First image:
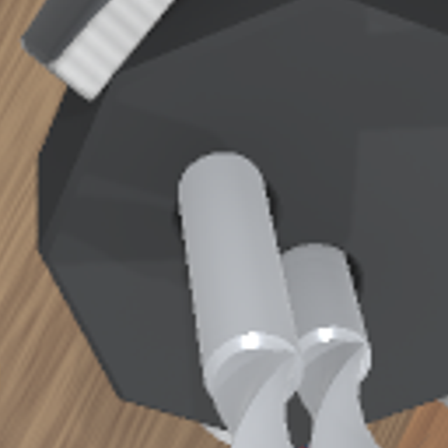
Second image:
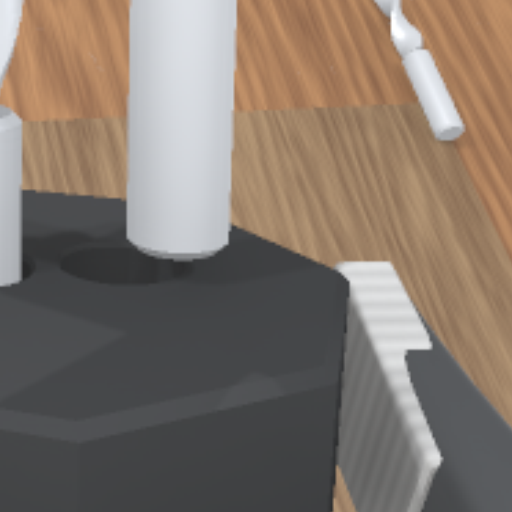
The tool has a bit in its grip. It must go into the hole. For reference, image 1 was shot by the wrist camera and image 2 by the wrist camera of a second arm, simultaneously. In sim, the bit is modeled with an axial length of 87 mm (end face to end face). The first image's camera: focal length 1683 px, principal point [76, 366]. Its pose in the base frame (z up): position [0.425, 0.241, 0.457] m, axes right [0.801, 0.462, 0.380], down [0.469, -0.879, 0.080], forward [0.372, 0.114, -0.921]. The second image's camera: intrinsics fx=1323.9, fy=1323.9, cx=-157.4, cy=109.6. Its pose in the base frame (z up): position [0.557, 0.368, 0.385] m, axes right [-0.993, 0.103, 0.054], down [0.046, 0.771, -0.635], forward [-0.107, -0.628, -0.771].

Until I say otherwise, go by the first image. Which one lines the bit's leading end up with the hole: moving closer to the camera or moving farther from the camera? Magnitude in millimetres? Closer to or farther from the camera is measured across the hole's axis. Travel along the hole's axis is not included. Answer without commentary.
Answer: farther, 6.4 mm
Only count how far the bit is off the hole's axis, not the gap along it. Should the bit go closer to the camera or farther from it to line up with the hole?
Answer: Farther
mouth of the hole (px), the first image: [226, 215]
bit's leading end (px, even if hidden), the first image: [220, 185]
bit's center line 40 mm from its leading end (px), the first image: [255, 384]
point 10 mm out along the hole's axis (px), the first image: [234, 258]
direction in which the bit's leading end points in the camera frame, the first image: [-0.03, -0.61, 0.79]
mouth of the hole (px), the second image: [119, 262]
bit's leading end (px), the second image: [177, 246]
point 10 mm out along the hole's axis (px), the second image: [122, 175]
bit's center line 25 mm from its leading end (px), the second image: [182, 16]
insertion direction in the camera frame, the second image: [0.02, 0.97, 0.23]
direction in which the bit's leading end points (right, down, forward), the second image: [0.03, 0.97, 0.22]
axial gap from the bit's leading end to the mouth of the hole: 3.0 mm
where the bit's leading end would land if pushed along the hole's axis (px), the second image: [175, 272]
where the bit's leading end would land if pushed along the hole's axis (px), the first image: [218, 173]
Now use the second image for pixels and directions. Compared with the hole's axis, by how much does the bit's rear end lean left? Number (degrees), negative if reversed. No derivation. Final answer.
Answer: 1
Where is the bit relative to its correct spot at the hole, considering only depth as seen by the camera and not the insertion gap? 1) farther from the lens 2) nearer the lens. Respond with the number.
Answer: 2
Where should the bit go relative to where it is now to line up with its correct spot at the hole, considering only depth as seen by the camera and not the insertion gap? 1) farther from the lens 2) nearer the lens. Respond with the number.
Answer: 1
